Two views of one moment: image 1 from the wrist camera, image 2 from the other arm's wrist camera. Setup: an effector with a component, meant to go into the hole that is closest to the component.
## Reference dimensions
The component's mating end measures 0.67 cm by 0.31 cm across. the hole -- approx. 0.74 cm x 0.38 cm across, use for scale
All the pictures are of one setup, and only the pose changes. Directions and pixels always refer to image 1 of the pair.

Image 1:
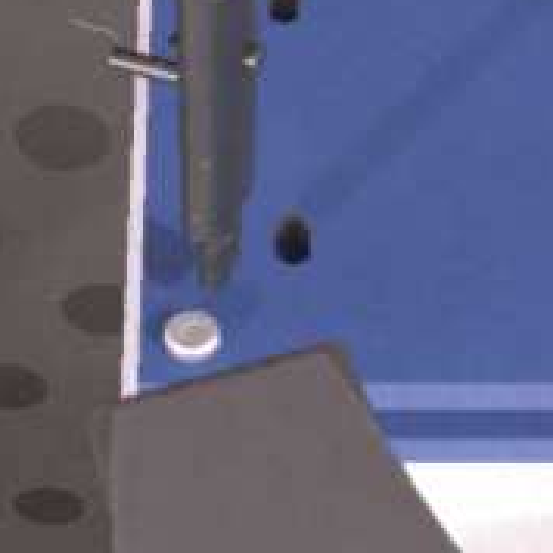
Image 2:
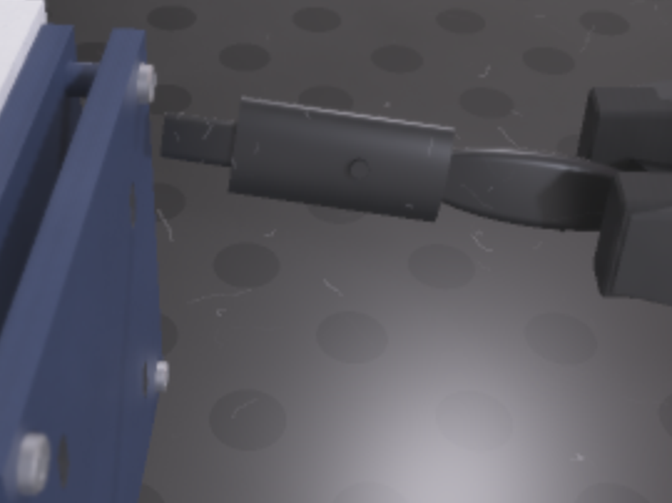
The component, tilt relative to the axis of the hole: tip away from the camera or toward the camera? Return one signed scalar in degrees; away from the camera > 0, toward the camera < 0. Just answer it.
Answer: -6
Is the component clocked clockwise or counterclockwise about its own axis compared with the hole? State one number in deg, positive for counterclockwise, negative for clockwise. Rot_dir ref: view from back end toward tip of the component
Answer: -22
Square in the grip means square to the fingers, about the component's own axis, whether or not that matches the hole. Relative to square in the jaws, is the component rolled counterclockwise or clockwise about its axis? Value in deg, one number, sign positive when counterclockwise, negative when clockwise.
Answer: -22
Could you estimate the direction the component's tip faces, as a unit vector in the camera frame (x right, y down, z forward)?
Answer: [0.00, 0.69, 0.72]

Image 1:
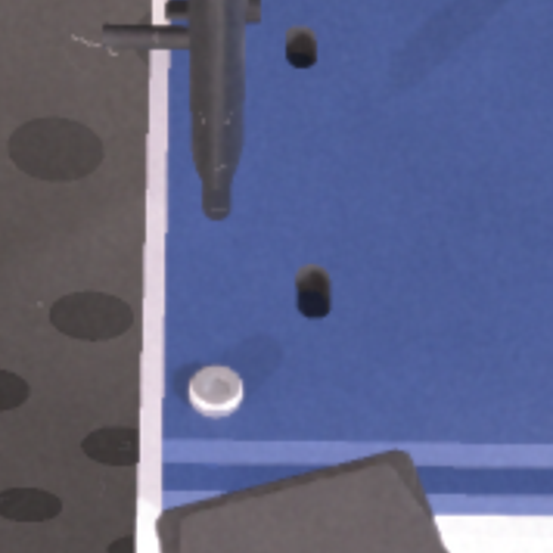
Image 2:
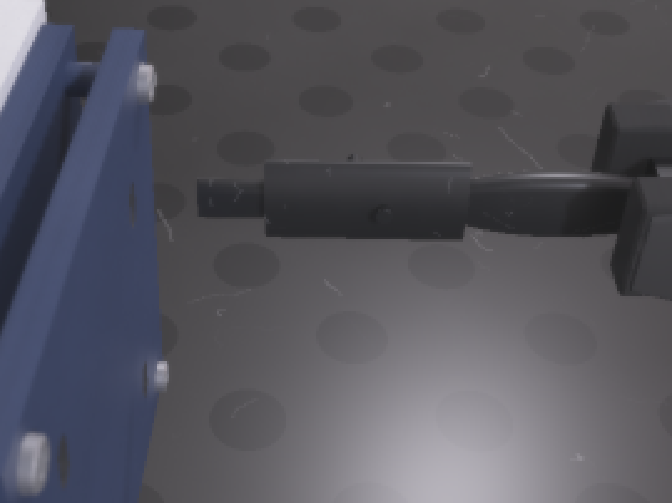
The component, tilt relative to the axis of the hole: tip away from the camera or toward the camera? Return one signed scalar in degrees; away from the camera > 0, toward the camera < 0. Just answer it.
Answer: 2
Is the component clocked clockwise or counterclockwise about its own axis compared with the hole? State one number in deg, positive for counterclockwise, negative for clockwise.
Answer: -2
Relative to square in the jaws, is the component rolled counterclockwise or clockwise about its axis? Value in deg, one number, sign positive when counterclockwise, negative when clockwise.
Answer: -2
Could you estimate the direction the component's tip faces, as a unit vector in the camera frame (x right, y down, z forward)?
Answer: [0.00, 0.57, 0.82]

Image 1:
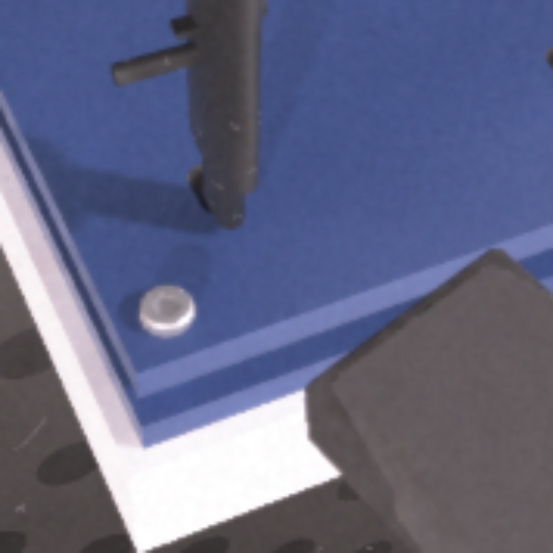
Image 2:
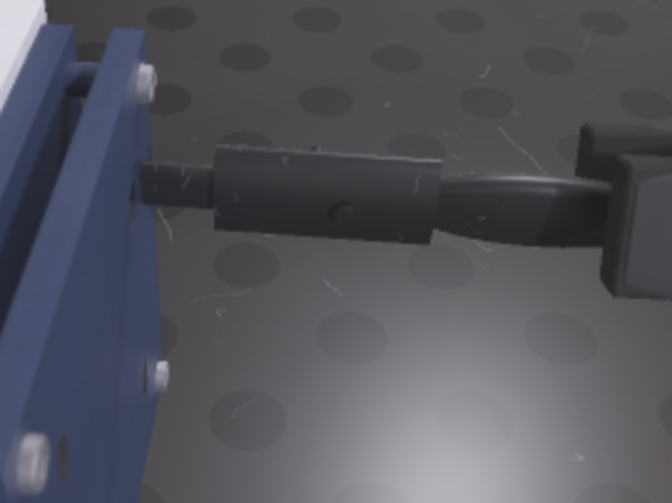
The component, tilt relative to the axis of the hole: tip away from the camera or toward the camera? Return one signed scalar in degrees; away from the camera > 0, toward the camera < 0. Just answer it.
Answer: 0
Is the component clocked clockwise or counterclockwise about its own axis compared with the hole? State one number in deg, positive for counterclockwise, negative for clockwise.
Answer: -2
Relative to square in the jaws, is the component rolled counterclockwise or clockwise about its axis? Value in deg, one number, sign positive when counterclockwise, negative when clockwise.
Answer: 21
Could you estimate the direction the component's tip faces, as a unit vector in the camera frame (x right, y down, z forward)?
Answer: [0.01, 0.59, 0.81]

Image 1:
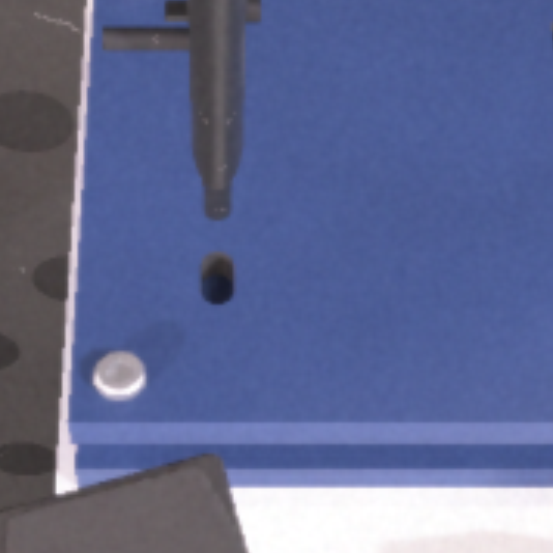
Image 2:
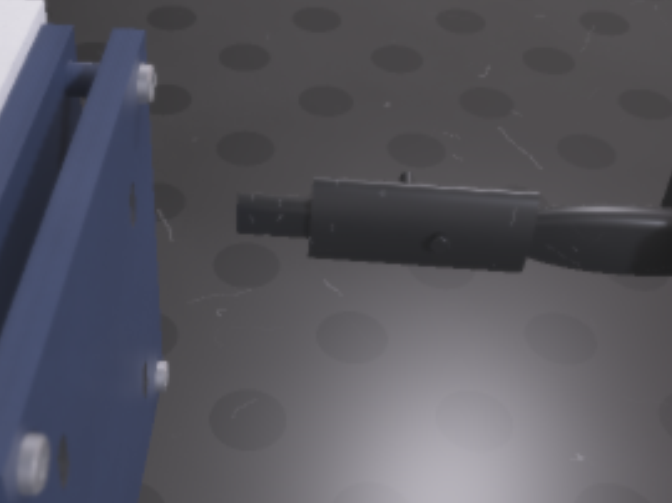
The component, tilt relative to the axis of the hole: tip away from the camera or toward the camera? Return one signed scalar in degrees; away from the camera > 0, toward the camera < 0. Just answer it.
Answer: 0
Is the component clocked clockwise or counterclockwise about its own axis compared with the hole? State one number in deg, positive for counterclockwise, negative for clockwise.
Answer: 0
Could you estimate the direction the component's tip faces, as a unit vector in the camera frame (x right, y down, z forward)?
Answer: [0.00, 0.57, 0.82]
